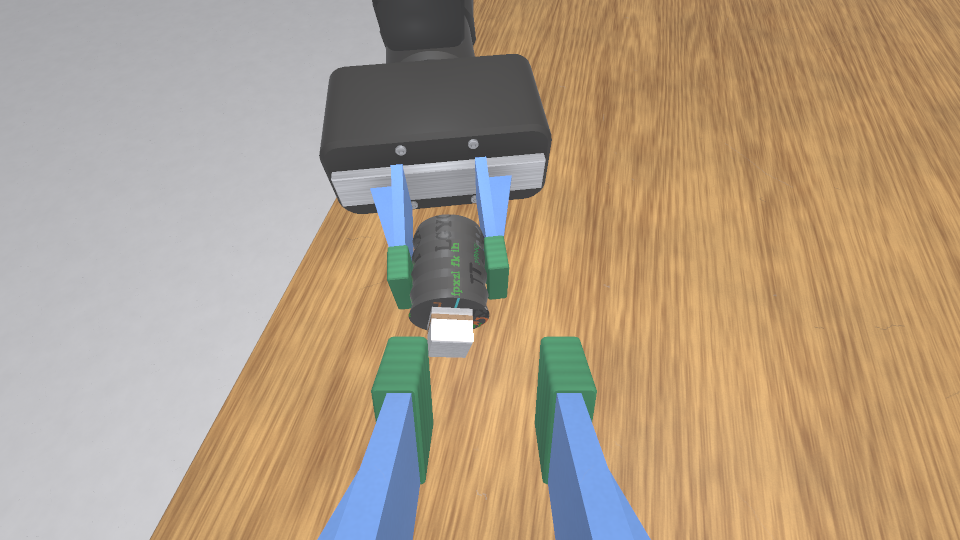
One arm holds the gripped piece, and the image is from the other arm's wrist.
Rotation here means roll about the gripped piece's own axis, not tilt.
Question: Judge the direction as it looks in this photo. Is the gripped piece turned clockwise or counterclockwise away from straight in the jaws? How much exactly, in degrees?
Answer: 13° clockwise
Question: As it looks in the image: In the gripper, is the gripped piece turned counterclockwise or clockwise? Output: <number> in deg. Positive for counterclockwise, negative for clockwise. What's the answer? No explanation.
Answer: -13
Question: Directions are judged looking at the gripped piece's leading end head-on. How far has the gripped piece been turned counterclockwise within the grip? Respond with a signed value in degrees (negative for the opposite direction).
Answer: -13
